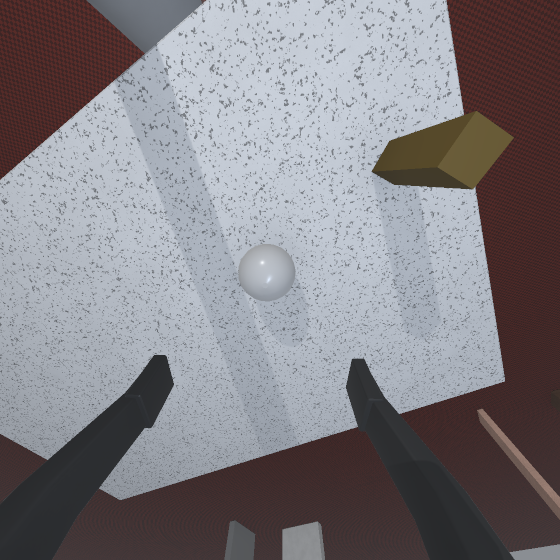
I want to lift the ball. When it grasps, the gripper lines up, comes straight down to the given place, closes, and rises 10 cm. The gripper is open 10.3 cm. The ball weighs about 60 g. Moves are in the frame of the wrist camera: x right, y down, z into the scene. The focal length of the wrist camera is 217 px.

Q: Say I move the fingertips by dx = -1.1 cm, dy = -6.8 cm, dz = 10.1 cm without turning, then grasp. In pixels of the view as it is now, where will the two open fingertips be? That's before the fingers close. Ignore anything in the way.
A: (208, 264) and (307, 266)

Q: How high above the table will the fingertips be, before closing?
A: 1.9 cm

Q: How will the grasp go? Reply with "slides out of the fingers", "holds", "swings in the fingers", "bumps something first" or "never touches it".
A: holds

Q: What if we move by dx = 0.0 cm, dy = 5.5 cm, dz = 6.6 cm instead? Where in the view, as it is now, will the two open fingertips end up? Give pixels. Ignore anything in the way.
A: (208, 401) and (324, 402)

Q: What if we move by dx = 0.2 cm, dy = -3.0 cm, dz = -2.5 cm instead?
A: (146, 327) and (368, 331)

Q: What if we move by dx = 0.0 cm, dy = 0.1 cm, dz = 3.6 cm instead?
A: (195, 351) and (333, 354)

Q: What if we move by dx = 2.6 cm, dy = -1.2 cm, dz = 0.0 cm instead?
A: (215, 349) and (392, 353)

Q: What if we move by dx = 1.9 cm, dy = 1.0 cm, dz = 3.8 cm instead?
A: (221, 362) and (357, 364)

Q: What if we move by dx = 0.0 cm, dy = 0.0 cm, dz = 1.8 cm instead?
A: (184, 358) and (339, 361)

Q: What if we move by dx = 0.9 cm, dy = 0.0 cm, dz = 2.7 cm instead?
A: (202, 354) and (348, 357)

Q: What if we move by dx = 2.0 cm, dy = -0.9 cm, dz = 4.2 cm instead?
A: (223, 336) and (356, 338)
